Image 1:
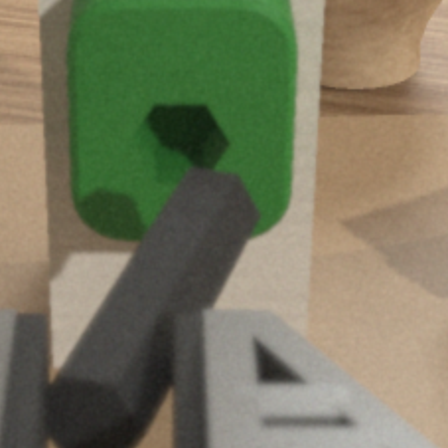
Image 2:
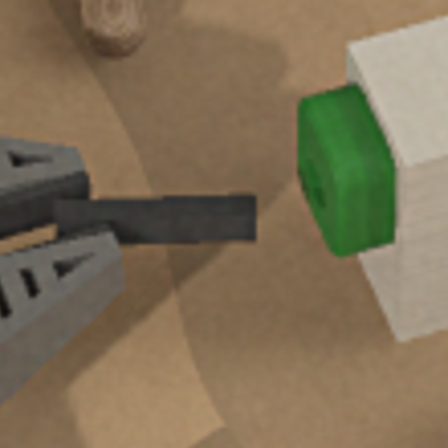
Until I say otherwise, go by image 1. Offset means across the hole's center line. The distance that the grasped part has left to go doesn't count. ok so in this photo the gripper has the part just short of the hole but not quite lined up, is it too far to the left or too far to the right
too far to the right

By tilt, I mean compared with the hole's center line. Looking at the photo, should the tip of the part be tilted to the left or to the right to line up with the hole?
To the left.
